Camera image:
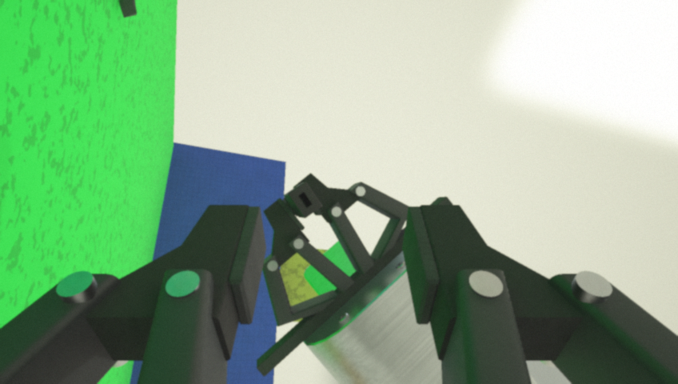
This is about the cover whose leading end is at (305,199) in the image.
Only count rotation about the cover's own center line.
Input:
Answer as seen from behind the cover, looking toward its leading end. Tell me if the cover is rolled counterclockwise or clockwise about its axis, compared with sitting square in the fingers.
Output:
counterclockwise
